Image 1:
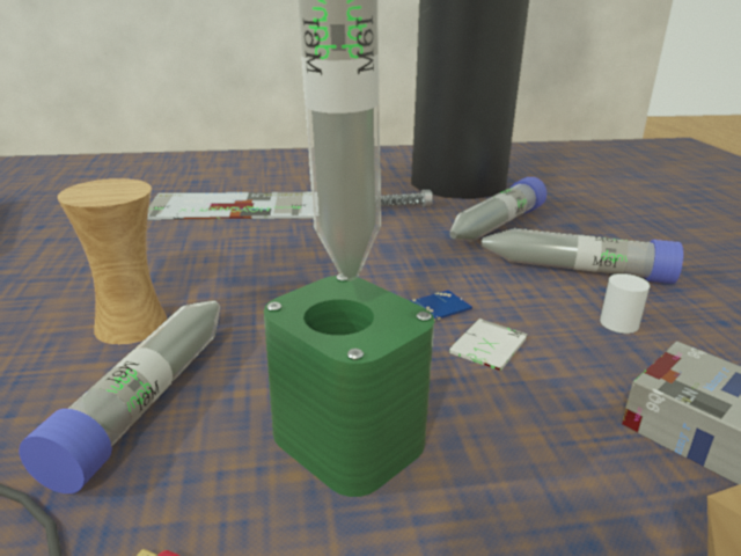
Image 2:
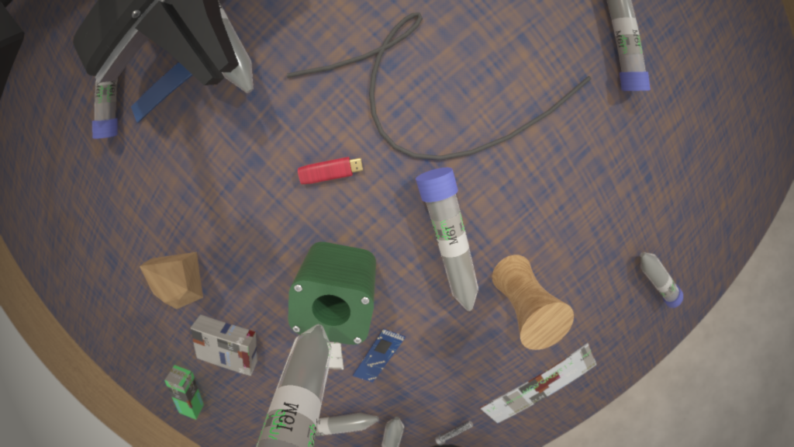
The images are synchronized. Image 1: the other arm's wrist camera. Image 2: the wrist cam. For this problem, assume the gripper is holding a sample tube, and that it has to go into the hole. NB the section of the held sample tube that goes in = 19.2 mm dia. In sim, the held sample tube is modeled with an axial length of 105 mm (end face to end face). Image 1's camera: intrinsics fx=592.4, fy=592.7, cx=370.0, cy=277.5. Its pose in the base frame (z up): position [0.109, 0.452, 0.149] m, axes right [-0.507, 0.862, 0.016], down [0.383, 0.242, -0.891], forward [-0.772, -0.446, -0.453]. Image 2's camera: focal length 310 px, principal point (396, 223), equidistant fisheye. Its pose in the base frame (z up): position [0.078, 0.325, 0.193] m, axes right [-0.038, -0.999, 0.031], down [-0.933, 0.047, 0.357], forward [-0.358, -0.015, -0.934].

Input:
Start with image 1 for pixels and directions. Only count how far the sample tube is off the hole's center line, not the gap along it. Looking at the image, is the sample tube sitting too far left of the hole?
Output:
No
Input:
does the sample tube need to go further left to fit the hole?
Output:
yes
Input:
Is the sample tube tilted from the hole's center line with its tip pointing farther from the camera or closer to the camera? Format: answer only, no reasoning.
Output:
Farther
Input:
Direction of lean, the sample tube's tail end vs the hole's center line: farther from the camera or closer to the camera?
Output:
Closer
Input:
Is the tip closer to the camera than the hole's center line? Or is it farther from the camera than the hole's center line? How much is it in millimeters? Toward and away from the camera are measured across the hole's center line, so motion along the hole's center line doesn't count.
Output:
2.4 mm closer
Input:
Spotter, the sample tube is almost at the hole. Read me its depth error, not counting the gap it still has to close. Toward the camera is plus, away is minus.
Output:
+2.4 mm
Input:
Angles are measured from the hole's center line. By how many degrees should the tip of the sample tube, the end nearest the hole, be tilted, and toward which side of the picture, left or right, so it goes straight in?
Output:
2.3° to the left
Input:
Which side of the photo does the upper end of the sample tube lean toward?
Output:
The left.
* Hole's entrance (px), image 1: (338, 316)
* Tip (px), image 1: (350, 276)
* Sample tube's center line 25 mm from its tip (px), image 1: (346, 200)
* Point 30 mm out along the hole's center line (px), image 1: (338, 229)
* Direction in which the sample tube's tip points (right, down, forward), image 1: [0.02, 0.87, 0.50]
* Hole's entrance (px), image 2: (331, 310)
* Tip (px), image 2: (319, 327)
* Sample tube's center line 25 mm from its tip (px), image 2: (309, 358)
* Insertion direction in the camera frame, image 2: [-0.03, -0.36, 0.93]
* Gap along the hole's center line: 15.4 mm
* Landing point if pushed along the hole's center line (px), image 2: (323, 310)
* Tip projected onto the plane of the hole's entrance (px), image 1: (350, 320)
